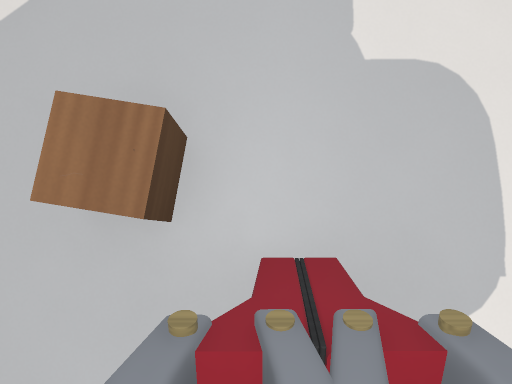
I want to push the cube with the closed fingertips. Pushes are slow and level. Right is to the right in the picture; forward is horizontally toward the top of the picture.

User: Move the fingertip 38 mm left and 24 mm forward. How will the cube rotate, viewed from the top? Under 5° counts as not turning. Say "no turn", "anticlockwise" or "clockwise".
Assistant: clockwise

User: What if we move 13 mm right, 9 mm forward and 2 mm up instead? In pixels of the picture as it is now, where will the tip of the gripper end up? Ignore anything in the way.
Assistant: (356, 253)
